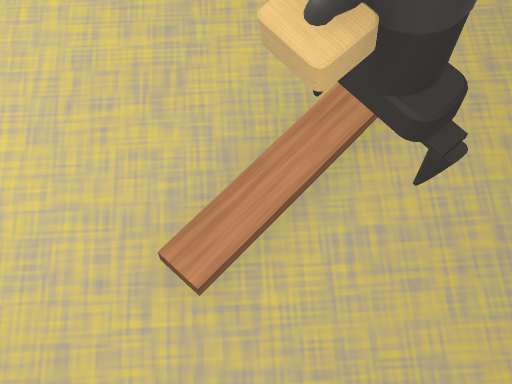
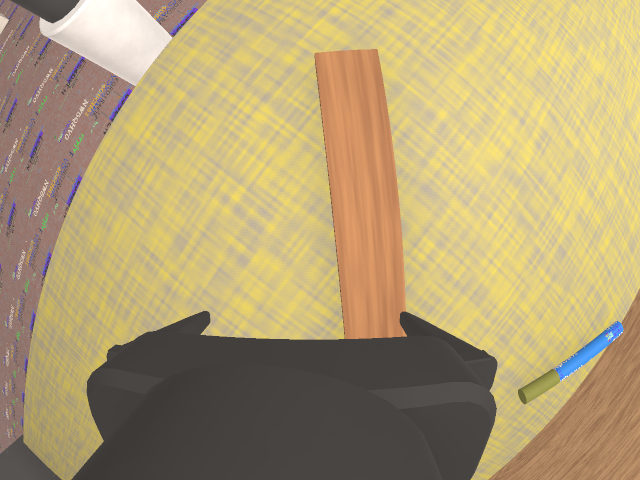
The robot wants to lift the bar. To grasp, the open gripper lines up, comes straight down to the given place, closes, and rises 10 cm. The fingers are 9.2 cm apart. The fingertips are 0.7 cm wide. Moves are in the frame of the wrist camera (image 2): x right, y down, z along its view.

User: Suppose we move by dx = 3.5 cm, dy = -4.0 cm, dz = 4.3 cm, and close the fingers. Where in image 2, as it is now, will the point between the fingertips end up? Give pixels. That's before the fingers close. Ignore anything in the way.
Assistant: (364, 235)

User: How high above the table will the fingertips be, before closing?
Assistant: 1.3 cm

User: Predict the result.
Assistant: It's held firmly, and lifts cleanly.
